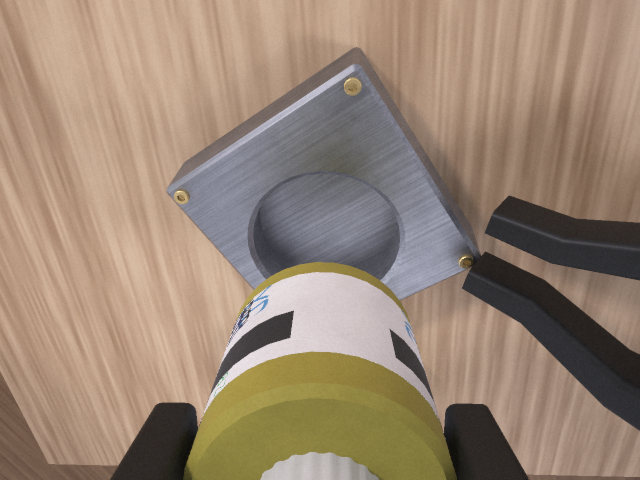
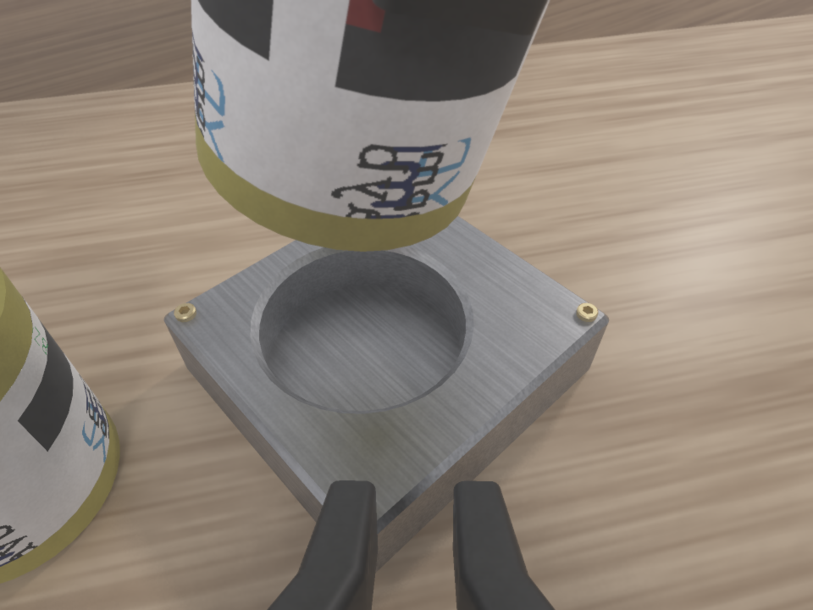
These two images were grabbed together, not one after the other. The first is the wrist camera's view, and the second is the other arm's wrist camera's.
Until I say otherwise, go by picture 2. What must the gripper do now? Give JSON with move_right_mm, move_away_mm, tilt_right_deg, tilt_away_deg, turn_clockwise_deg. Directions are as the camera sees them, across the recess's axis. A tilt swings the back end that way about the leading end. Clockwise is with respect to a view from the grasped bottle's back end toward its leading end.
{"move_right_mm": 2.4, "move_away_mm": 2.3, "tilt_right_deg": -14, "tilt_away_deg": 3, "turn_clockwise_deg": 0}
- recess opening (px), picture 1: (325, 243)
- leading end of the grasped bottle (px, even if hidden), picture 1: (322, 342)
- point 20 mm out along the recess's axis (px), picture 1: (322, 272)
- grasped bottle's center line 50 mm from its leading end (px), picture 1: (320, 452)
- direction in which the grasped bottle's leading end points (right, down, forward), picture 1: [0.03, -0.32, 0.95]
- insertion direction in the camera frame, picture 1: [0.08, -0.53, 0.84]
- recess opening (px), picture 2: (362, 316)
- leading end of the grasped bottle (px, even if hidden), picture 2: (337, 160)
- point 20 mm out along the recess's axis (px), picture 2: (358, 266)
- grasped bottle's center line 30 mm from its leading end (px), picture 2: (364, 19)
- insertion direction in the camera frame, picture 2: [0.00, 0.65, 0.76]
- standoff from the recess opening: 54.0 mm
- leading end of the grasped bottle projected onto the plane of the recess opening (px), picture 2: (354, 323)
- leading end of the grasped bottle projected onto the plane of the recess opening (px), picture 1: (331, 248)
